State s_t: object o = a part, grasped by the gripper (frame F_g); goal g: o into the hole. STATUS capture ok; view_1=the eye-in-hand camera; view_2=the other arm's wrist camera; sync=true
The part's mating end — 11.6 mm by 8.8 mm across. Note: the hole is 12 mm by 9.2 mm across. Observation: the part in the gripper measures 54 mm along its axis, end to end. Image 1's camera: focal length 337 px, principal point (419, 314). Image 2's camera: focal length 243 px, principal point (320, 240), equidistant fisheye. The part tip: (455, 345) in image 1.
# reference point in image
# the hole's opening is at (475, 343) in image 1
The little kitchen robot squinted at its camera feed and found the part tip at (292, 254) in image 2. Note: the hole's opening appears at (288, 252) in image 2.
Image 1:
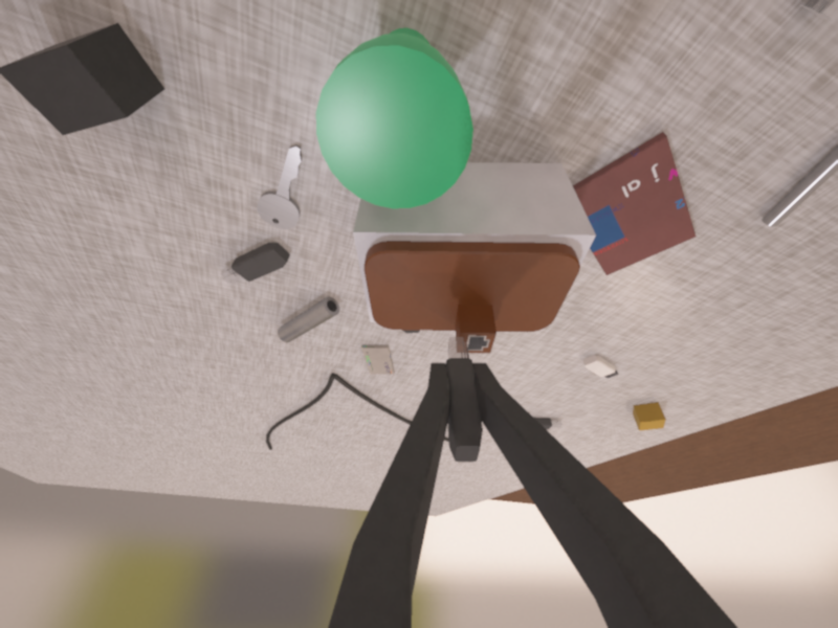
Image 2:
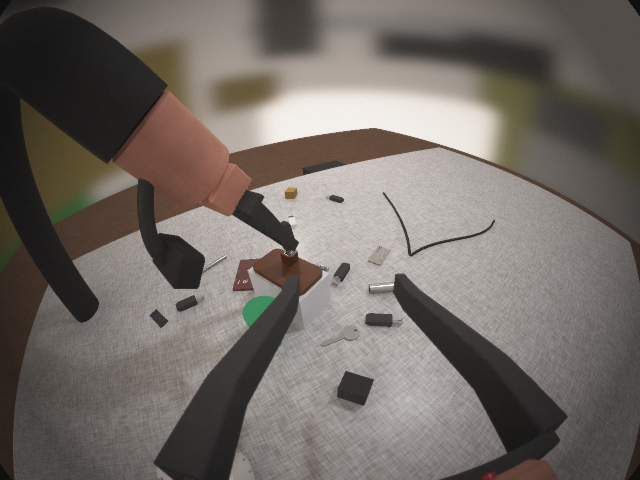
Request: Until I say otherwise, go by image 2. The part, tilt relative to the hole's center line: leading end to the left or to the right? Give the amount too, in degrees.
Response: 8° right

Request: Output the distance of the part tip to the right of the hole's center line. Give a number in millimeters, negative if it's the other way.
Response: 5

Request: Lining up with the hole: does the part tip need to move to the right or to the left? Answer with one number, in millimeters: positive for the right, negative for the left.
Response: -5

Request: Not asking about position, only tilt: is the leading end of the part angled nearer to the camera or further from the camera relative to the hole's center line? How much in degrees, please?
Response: 6° further

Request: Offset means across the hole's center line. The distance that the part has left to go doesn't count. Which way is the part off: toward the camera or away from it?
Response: Toward the camera, 10 mm.

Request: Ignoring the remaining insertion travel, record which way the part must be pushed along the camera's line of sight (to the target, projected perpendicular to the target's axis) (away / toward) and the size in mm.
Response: Away, 10 mm

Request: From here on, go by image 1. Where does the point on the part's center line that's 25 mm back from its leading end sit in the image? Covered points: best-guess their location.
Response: (459, 388)

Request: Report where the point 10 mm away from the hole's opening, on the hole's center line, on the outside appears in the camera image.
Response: (477, 360)

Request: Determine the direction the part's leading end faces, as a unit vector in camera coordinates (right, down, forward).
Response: [0.00, -0.67, 0.74]

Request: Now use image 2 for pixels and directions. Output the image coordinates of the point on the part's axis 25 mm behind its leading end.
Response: (288, 241)

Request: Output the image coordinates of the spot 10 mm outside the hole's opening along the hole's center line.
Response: (287, 246)

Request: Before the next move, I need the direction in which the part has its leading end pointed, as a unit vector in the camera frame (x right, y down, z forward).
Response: [0.17, 0.73, 0.66]

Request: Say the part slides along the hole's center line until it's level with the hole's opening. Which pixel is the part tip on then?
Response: (293, 255)

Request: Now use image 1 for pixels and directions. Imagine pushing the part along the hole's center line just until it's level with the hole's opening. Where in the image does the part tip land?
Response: (454, 339)
